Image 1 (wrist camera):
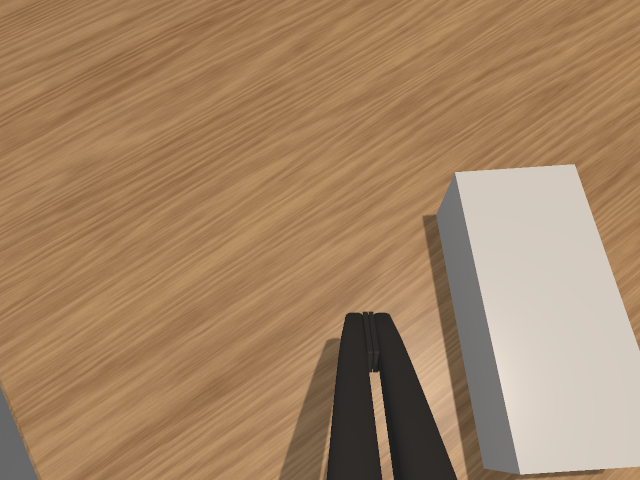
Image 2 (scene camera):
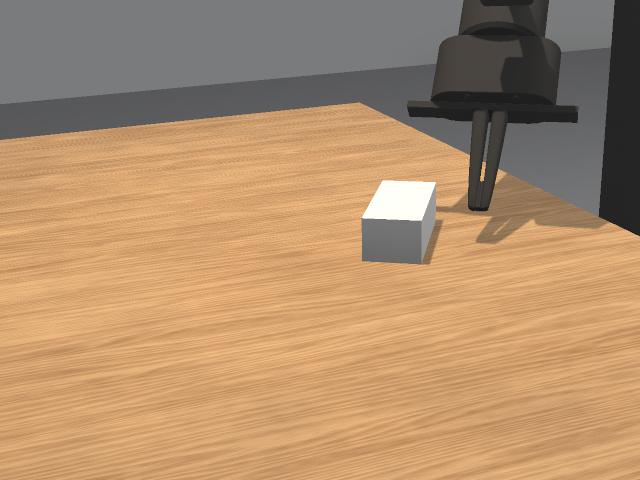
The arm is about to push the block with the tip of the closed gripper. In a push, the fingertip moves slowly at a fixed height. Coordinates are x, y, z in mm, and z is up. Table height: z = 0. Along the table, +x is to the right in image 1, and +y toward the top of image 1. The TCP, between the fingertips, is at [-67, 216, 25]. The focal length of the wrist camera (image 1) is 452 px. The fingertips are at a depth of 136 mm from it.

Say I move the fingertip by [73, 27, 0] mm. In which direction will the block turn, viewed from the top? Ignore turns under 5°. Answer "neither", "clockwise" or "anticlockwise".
clockwise

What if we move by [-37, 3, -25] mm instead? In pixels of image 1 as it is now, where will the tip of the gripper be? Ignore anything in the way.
[257, 331]

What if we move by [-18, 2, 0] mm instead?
[309, 314]

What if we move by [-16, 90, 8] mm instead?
[313, 74]

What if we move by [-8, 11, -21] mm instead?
[338, 304]

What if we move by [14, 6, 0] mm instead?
[413, 301]

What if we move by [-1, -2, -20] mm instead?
[360, 341]

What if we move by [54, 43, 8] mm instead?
[533, 181]
